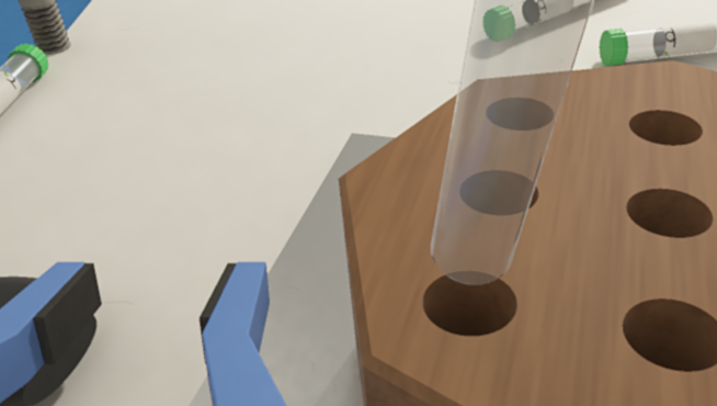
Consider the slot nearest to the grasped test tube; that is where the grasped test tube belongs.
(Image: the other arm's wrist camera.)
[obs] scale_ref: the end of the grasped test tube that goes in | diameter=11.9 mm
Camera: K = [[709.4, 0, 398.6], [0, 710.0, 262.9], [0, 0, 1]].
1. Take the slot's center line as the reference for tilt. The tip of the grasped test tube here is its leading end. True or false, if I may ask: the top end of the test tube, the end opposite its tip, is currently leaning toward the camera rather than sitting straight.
True

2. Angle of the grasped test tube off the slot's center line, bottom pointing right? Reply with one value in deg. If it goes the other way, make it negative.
-8

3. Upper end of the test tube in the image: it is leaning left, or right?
right

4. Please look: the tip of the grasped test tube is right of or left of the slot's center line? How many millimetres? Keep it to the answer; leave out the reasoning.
left, 0.2 mm

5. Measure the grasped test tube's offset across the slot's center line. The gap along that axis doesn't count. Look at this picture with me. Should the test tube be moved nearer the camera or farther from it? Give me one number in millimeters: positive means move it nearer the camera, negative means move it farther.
-2.8 mm

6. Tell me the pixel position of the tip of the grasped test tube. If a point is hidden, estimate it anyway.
x=470, y=256

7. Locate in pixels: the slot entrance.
x=469, y=301

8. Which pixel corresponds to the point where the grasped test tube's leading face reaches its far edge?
x=472, y=229

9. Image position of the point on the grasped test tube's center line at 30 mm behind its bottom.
x=512, y=84

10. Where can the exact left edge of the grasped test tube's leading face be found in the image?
x=433, y=251

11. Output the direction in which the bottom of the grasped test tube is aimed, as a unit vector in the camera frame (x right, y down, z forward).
[-0.08, 0.64, 0.76]

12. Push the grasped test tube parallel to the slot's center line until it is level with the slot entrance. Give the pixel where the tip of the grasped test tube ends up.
x=467, y=314
